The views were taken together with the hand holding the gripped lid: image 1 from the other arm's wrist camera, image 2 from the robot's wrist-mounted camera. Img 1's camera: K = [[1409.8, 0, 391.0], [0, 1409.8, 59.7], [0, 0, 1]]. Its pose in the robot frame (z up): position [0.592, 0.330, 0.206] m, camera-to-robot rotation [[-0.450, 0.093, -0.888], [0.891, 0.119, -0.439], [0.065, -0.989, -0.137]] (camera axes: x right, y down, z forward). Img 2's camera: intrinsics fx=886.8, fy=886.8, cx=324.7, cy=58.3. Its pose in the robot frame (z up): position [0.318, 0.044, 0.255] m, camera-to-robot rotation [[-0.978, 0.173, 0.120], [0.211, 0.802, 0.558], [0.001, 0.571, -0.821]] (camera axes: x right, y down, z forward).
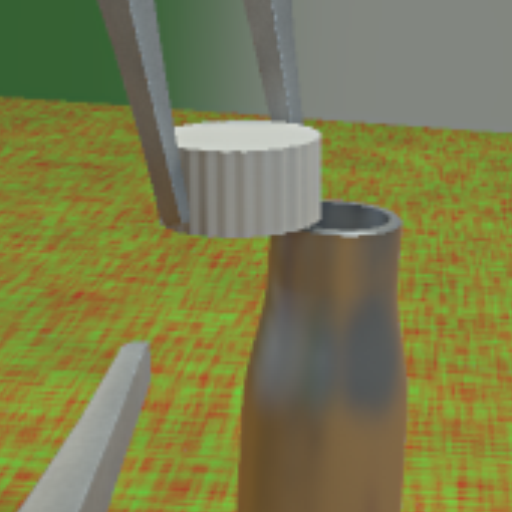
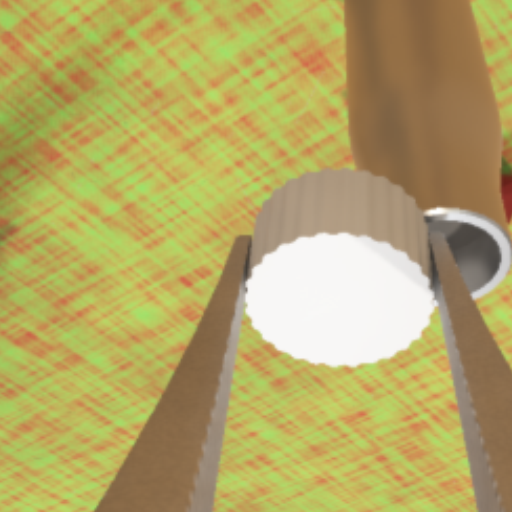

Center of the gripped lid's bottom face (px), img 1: (240, 216)
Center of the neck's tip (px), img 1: (336, 215)
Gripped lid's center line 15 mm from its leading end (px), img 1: (239, 147)
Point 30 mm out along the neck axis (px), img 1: (344, 82)
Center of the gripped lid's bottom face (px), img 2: (340, 235)
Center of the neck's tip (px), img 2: (443, 261)
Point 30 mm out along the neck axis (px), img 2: (461, 388)
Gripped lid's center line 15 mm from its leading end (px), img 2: (339, 292)
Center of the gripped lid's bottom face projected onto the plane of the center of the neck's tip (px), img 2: (340, 231)
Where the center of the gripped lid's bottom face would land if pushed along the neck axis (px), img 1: (239, 222)
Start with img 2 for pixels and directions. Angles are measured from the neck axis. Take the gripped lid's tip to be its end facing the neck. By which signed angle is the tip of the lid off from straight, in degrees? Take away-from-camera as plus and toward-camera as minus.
+3°
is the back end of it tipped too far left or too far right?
left
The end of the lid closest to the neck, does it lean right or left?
It leans right.
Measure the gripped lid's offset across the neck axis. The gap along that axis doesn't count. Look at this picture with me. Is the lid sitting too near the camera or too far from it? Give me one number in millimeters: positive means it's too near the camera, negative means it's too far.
+11.0 mm
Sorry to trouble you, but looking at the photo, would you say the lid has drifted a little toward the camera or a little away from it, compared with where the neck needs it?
toward
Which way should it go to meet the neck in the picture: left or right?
Right
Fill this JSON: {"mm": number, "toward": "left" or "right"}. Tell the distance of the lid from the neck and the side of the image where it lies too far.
{"mm": 20.3, "toward": "left"}
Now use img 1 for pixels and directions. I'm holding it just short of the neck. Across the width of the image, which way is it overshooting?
To the left.
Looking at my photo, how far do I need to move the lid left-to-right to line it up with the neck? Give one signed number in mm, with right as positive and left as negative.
+20.9 mm
